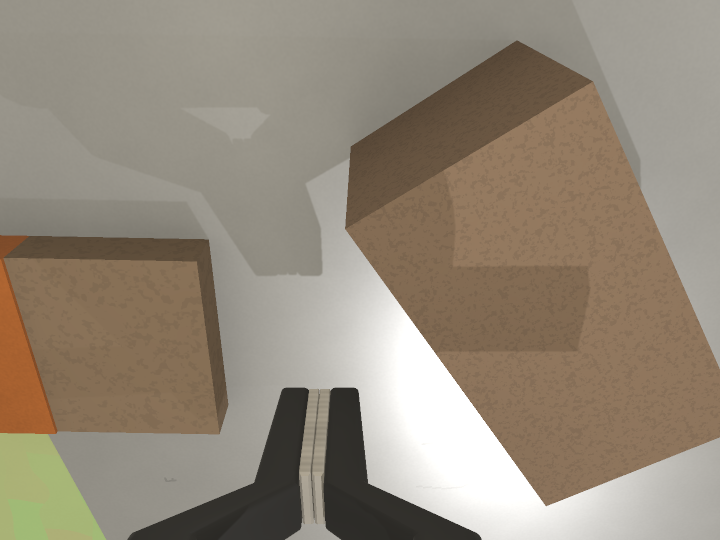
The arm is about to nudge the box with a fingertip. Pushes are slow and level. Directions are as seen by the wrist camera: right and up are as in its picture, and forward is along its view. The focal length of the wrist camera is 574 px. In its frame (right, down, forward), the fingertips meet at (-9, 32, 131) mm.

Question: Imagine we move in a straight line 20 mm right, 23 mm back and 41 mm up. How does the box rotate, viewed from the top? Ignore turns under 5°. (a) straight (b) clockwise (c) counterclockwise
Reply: b
